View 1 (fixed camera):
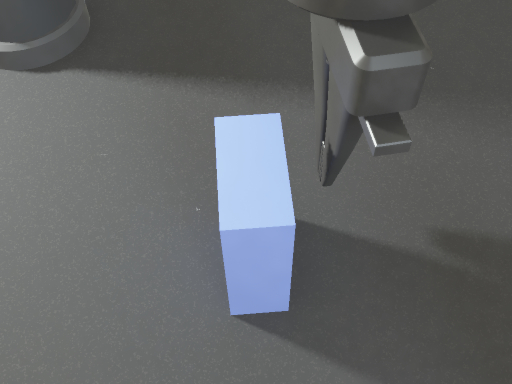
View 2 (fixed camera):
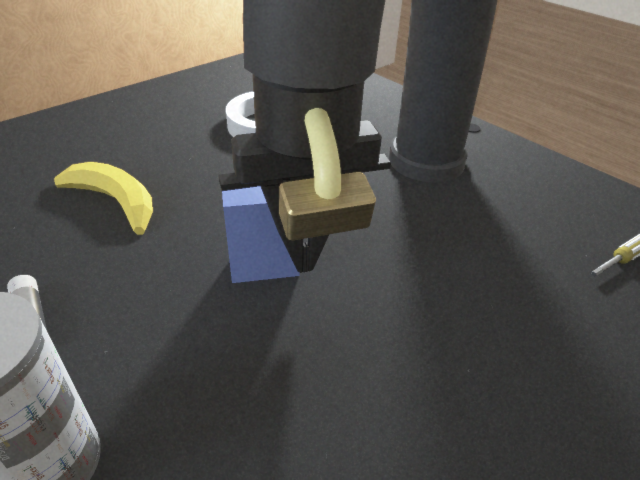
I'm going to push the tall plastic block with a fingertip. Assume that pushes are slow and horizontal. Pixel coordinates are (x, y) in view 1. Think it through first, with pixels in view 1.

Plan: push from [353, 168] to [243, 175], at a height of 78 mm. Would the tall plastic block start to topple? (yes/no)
Center of mass: [253, 220]
The push is 78 mm up, and the edge of the base is 15 mm past the center of mass.
Tipping takes table friction over about 0.2, and most tables have more.
Answer: yes
